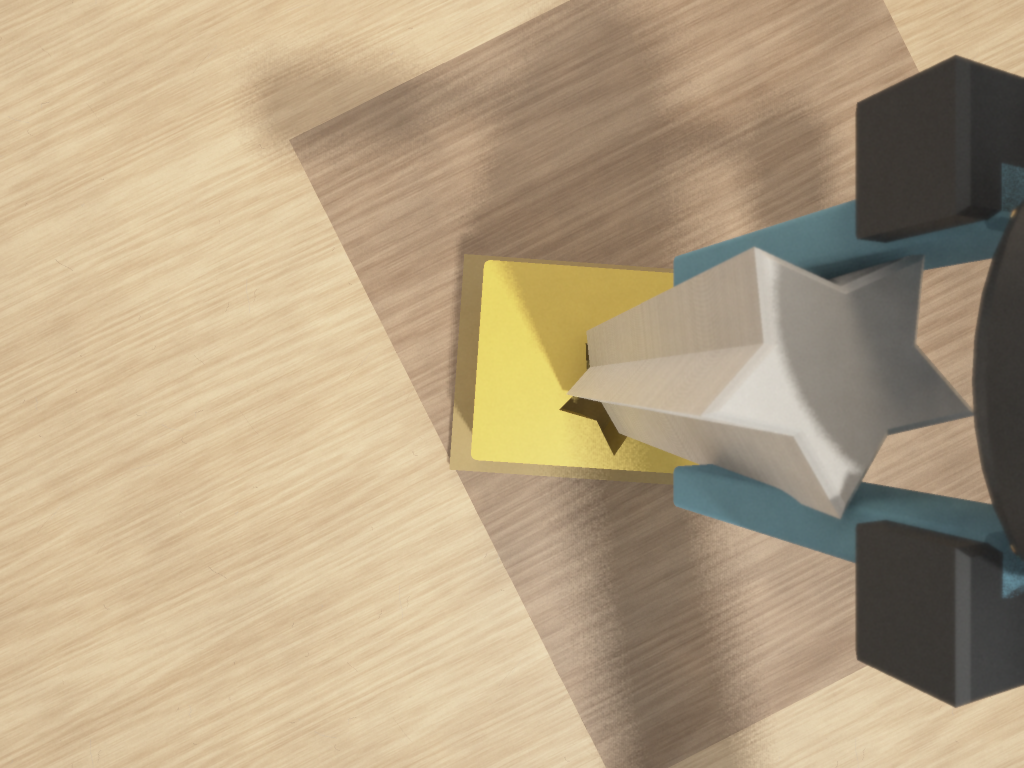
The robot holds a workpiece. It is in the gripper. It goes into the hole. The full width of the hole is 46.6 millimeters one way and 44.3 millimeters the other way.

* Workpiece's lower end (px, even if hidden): (618, 376)
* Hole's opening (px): (618, 394)
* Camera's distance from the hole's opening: 23.2 cm
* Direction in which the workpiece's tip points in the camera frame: [-0.05, 0.00, 1.00]
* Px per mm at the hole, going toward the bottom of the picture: 2.5
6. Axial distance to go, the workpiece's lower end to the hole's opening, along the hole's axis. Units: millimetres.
Can't tell exactly from nearly end-on: roughly 0 to 22 mm. A side view would settle it.
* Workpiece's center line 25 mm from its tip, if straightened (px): (632, 376)
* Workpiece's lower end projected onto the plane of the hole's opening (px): (617, 376)
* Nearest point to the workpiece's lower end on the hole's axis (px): (619, 395)
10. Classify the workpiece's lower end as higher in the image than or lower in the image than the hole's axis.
Higher
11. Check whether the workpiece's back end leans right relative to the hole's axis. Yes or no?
Yes
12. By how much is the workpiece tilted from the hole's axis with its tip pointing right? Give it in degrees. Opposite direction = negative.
-2
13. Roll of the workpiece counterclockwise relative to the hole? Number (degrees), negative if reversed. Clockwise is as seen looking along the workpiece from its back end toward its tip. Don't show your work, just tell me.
+4
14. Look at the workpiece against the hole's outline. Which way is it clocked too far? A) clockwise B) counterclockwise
B
